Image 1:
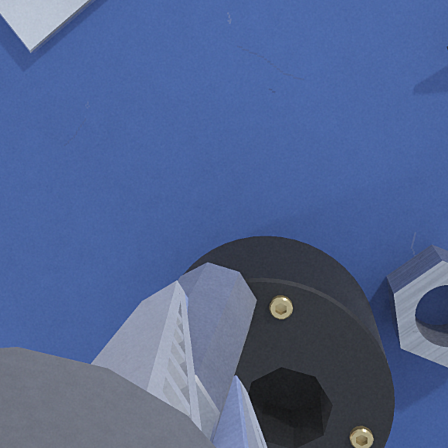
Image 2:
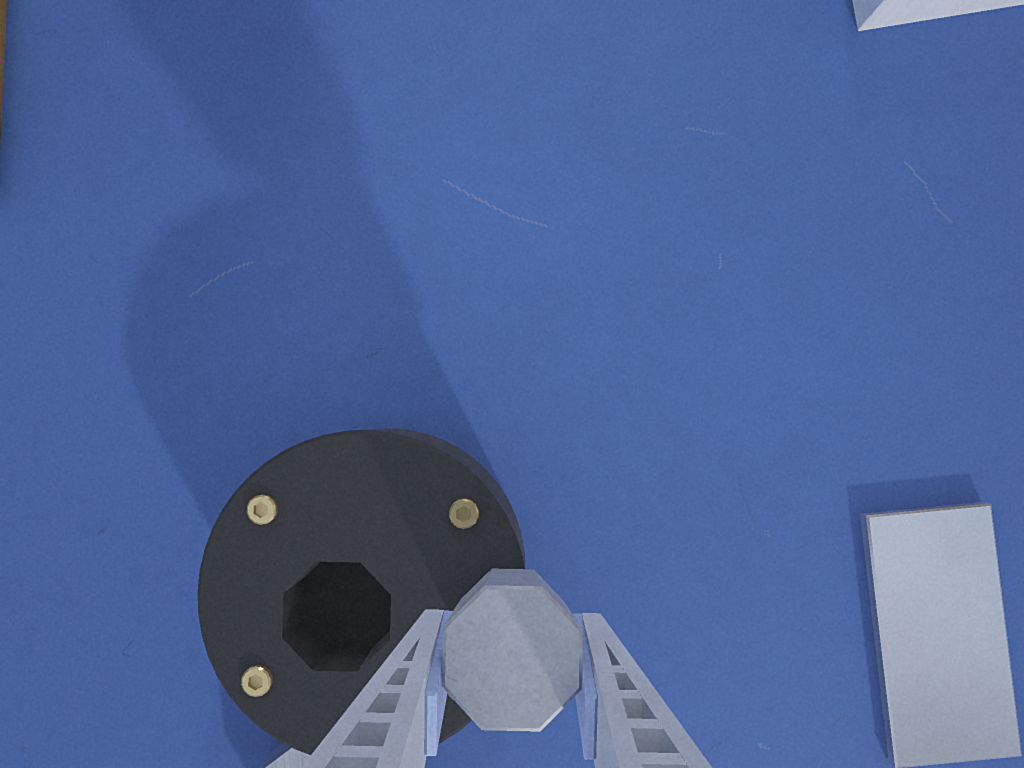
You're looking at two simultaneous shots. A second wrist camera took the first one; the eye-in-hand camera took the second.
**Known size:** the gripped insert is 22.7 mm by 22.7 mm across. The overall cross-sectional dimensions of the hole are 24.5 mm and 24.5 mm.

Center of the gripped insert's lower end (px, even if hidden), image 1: [215, 301]
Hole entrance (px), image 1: [287, 408]
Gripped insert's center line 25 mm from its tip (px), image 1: [195, 344]
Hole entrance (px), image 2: [336, 616]
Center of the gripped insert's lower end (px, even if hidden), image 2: [511, 620]
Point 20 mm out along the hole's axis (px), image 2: [317, 637]
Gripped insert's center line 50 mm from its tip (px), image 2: [512, 653]
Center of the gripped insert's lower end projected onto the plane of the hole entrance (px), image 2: [512, 617]
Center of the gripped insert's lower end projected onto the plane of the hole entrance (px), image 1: [216, 297]
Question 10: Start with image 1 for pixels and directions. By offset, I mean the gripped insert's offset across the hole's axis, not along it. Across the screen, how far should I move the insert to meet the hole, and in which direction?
24.1 mm to the right
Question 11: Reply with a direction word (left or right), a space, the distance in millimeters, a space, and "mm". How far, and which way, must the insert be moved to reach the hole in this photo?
right 24.1 mm
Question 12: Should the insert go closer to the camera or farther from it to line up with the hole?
Farther
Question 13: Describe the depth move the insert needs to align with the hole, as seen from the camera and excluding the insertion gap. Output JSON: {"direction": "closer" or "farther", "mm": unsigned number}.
{"direction": "farther", "mm": 31.7}
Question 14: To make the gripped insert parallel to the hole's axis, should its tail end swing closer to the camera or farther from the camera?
Closer
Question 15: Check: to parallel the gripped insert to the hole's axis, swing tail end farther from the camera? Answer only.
No
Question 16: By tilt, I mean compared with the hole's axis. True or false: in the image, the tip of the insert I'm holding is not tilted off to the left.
True
